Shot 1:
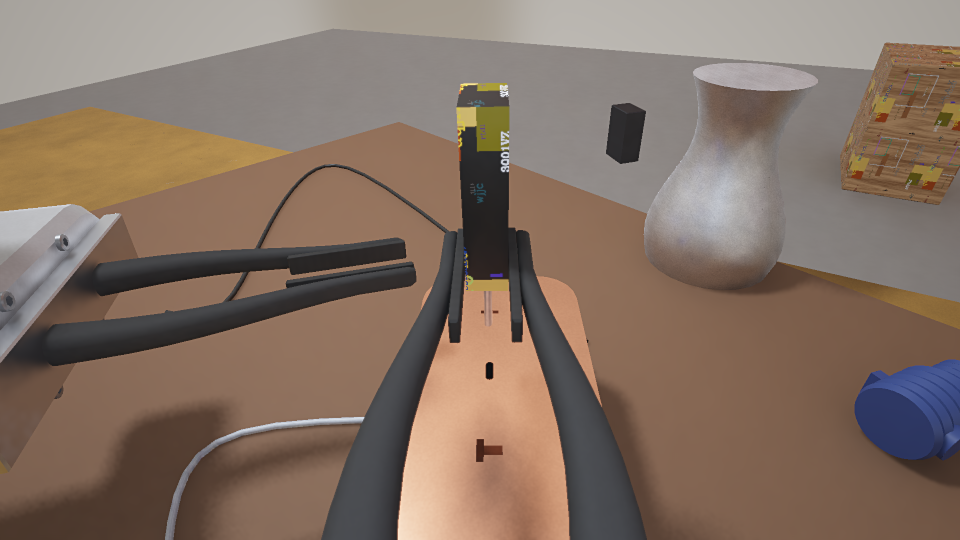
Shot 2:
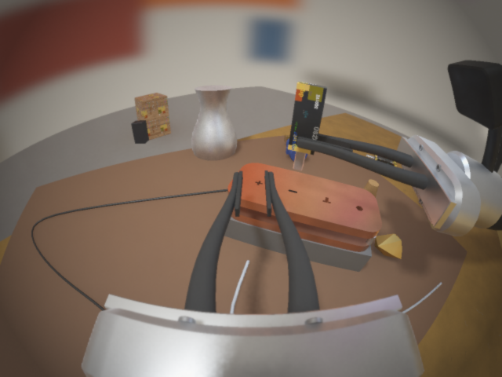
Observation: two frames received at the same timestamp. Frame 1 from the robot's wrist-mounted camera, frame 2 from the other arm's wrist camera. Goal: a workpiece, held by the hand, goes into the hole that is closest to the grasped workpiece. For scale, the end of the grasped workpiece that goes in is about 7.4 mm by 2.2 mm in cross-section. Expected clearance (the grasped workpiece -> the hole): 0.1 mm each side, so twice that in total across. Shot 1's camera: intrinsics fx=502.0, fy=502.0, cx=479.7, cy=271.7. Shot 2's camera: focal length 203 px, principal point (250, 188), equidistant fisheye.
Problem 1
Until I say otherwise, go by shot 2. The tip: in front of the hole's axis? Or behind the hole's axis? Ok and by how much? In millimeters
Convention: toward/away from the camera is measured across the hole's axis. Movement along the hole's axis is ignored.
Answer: 0.0 mm

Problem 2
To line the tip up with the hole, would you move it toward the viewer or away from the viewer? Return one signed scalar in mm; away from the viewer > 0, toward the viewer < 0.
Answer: 0.0
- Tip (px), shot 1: (488, 318)
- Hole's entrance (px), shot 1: (489, 370)
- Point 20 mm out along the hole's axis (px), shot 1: (488, 321)
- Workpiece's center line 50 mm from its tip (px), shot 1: (484, 153)
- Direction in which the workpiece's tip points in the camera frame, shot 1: [0.03, 0.82, 0.57]
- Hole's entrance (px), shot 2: (292, 191)
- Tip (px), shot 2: (297, 169)
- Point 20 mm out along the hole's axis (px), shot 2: (297, 170)
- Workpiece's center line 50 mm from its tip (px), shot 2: (309, 104)
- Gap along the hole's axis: 21.2 mm
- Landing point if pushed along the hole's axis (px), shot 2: (292, 191)
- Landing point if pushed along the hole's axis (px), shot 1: (489, 370)
